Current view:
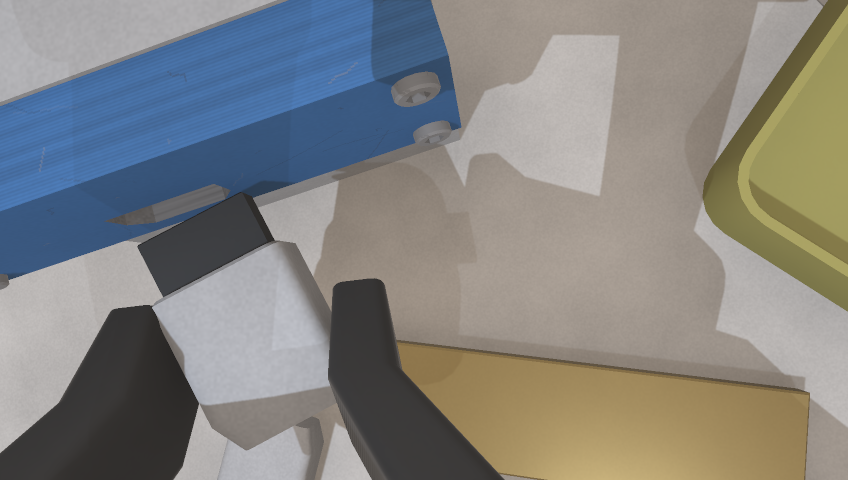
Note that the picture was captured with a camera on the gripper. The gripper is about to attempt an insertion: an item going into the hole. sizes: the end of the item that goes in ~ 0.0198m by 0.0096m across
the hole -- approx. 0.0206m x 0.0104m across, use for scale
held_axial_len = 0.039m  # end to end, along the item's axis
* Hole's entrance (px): (175, 207)
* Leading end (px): (199, 220)
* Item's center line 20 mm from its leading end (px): (251, 319)
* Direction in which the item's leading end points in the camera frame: [-0.47, -0.88, 0.03]
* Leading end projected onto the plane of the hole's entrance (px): (194, 200)
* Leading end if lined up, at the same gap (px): (180, 226)
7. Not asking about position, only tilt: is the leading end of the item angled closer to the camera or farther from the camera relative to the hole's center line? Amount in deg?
1° closer
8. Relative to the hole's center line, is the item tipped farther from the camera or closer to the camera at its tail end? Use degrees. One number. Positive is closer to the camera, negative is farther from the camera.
-1
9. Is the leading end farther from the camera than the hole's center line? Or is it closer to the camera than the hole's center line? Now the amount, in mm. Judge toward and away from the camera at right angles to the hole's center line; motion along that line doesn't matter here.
1.7 mm closer
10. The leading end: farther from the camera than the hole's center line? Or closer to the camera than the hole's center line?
Closer
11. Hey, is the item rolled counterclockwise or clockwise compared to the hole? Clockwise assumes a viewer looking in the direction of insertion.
Clockwise
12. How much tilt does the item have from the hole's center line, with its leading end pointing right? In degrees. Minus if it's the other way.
-12
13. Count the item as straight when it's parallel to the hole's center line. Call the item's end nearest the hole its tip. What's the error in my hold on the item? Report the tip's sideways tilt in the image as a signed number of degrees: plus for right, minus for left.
-12°
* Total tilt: 12°
